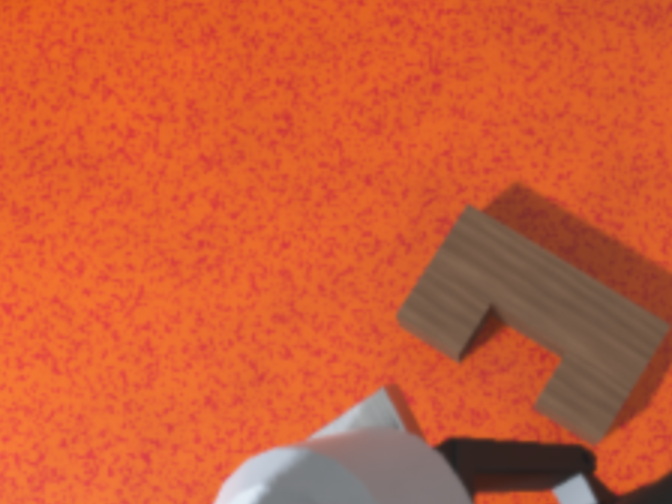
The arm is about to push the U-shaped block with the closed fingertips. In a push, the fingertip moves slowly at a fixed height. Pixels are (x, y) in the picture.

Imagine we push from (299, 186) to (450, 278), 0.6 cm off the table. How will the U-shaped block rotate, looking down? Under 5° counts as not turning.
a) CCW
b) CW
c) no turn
c
